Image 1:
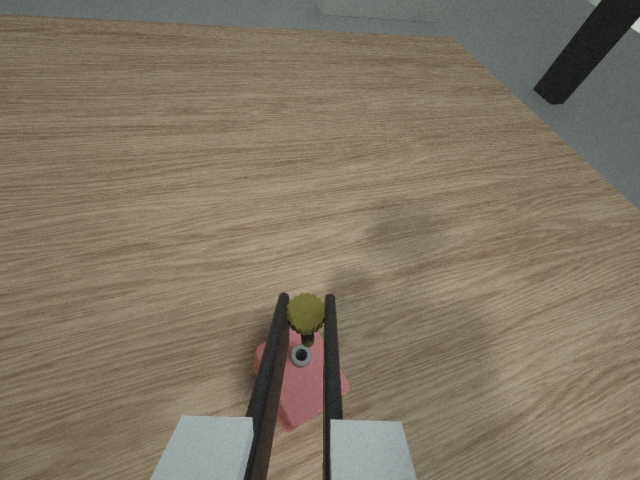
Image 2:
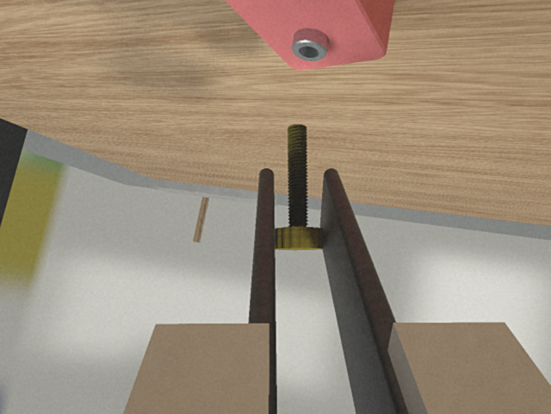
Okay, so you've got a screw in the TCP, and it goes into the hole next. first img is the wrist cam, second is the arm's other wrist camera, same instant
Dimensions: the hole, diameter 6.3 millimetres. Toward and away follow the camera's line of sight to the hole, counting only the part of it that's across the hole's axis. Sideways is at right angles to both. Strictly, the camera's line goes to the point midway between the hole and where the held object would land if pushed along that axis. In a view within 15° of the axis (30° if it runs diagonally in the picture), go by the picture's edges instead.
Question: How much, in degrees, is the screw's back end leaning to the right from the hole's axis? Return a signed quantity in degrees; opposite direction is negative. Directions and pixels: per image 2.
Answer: 10.8
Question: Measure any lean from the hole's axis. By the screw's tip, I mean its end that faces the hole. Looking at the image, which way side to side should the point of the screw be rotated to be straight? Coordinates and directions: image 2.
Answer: Right
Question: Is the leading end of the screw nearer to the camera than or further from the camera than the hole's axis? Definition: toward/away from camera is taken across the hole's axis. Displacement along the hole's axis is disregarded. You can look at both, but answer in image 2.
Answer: Nearer
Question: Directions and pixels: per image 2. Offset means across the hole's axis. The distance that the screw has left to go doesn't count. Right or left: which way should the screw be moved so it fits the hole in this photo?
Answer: left
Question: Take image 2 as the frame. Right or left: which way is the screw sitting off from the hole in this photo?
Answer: right
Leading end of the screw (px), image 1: [307, 341]
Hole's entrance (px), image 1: [301, 354]
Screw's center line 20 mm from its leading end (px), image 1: [306, 325]
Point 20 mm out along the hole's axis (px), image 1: [307, 342]
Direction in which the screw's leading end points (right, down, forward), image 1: [-0.01, 0.56, 0.83]
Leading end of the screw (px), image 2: [297, 127]
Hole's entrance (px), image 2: [308, 52]
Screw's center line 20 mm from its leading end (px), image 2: [297, 194]
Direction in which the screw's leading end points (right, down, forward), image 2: [0.00, -0.99, 0.15]
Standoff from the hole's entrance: 24.3 mm
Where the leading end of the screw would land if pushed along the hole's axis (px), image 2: [311, 51]
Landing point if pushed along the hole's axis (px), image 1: [299, 356]
